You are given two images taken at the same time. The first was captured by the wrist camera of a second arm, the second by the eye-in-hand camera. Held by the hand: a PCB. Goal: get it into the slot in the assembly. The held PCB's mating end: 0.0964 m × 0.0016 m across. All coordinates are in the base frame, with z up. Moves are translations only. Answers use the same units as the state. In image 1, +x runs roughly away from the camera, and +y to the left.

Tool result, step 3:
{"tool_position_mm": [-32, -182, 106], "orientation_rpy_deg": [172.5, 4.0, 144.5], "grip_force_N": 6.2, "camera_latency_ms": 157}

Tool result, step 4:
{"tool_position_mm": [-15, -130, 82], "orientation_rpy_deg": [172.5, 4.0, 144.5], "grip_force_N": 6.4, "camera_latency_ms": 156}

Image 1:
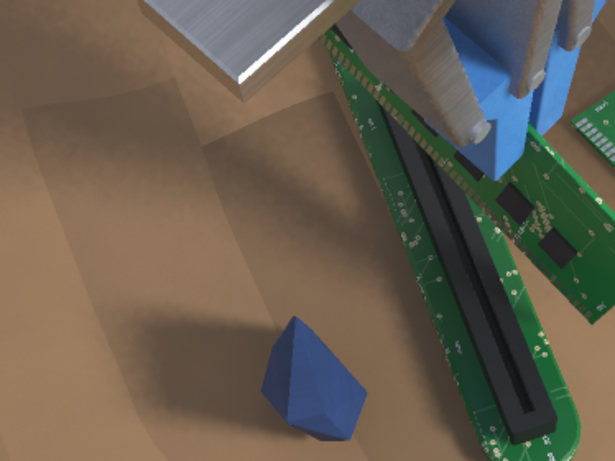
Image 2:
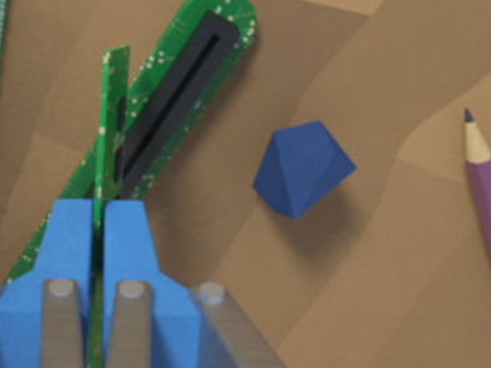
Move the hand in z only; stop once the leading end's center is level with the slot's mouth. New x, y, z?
[-15, -130, 65]
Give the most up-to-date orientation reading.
[172.5, 4.0, 144.5]
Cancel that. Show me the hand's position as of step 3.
[-32, -182, 106]
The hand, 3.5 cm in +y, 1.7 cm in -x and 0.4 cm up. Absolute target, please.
[-32, -95, 86]
